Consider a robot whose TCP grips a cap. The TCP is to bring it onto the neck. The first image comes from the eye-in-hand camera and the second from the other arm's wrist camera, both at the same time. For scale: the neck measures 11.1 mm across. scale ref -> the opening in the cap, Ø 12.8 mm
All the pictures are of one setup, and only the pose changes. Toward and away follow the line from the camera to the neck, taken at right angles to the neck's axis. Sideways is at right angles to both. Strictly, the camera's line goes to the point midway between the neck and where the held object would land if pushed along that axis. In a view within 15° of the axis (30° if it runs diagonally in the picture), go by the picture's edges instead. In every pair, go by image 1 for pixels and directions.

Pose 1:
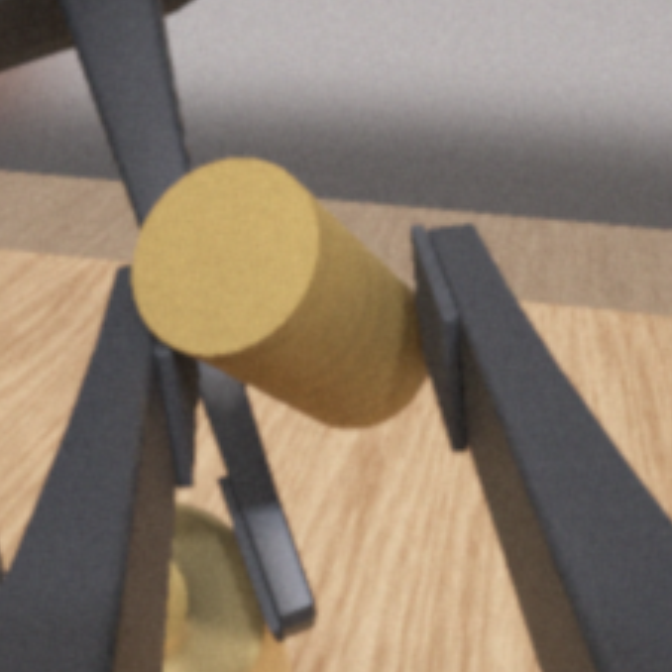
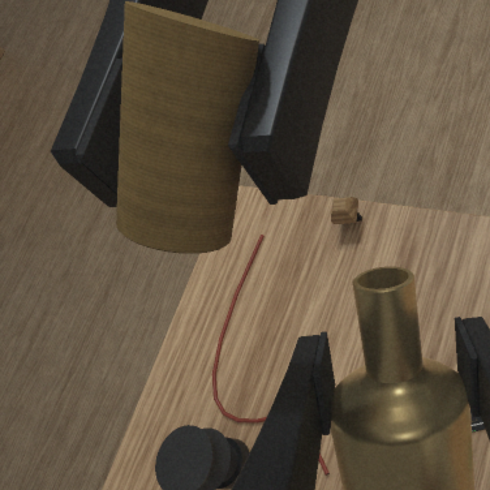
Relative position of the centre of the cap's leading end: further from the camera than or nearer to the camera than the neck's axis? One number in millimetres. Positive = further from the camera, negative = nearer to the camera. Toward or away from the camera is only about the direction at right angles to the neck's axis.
+7.4
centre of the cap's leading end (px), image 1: (357, 349)
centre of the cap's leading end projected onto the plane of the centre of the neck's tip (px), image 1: (358, 400)

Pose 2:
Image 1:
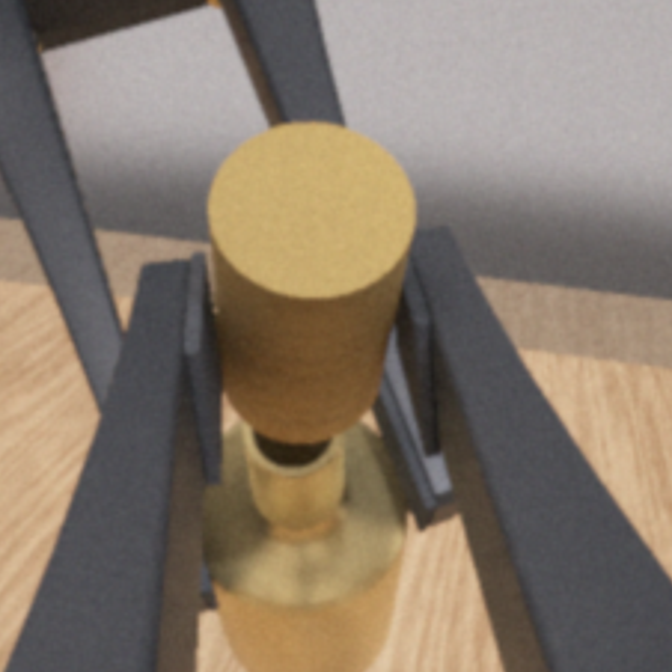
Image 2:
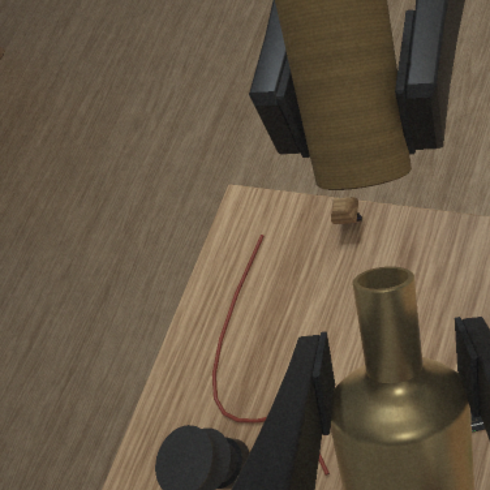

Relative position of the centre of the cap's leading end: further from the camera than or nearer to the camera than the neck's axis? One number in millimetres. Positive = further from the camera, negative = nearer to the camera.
-0.8
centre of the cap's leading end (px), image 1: (301, 366)
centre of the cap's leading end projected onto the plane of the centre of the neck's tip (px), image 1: (305, 434)

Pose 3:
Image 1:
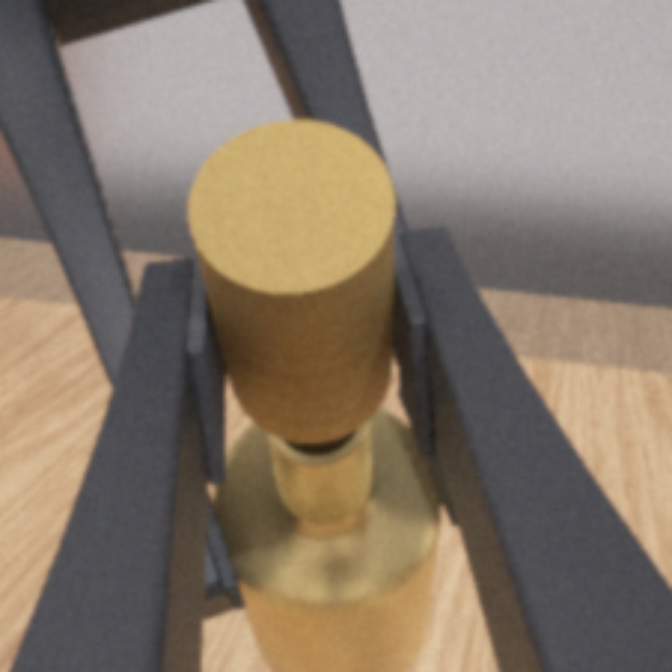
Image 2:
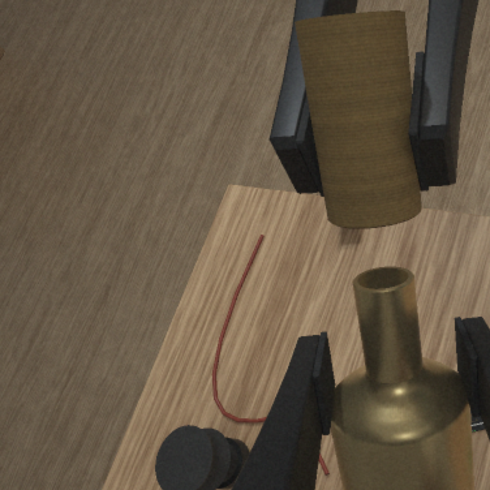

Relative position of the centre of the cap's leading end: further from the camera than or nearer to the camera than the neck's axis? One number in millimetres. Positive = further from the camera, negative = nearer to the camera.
0.0
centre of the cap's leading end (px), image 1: (311, 366)
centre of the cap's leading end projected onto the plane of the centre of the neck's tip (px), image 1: (316, 415)

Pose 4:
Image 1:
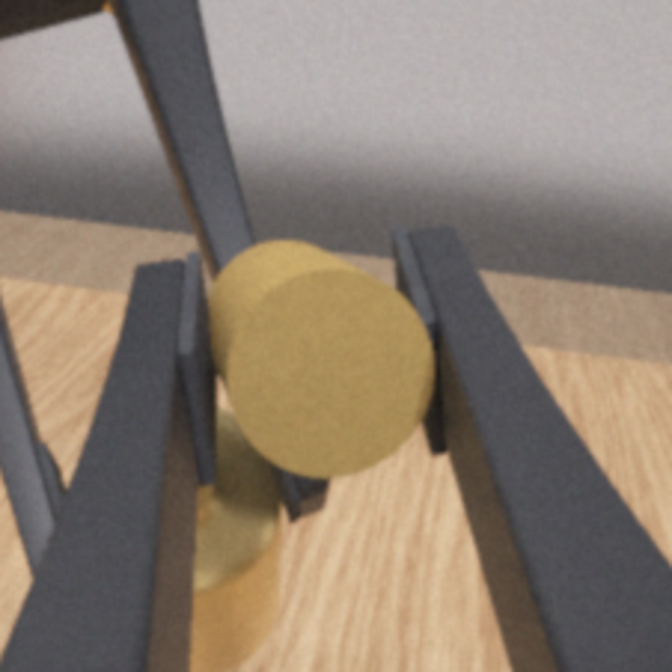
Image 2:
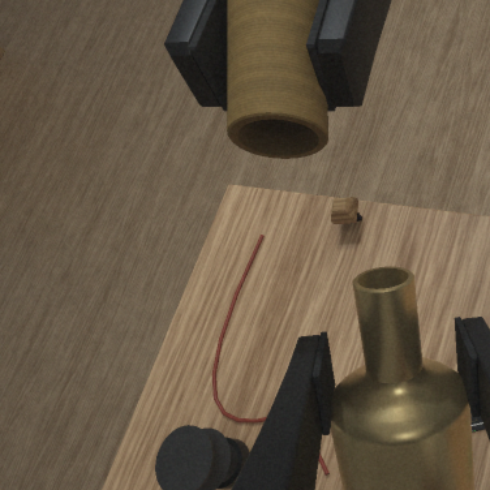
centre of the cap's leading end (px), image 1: (283, 319)
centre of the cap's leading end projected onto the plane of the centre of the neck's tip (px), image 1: (282, 413)

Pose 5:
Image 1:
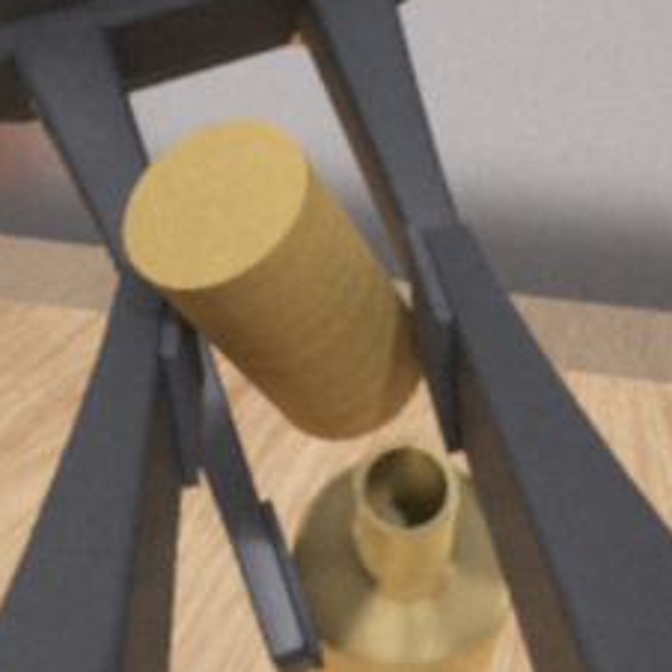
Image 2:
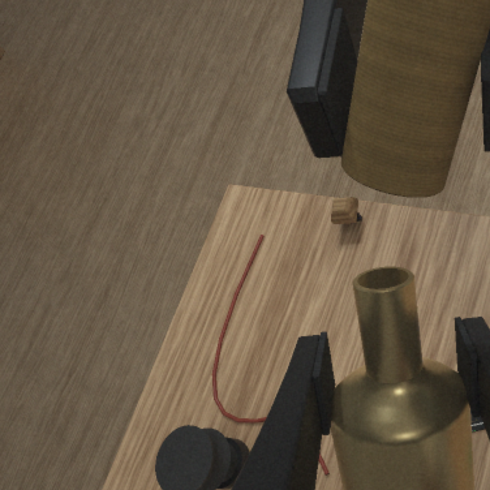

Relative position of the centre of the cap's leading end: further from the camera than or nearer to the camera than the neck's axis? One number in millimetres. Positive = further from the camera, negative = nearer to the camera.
+5.1
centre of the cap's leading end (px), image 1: (349, 365)
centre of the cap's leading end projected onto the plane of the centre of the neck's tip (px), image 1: (354, 441)

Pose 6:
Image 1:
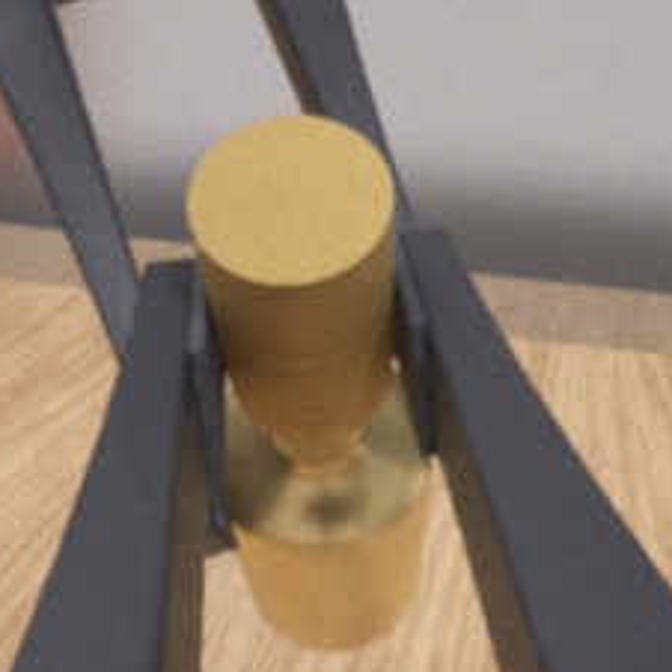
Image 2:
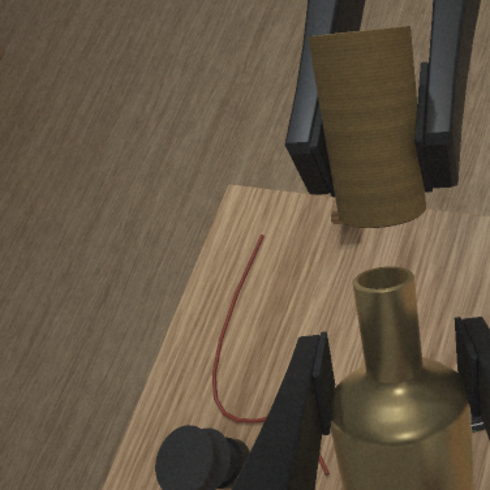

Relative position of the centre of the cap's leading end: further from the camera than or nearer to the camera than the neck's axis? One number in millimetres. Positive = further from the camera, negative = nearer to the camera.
-6.3
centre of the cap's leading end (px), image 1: (311, 368)
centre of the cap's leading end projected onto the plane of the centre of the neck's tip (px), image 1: (316, 409)
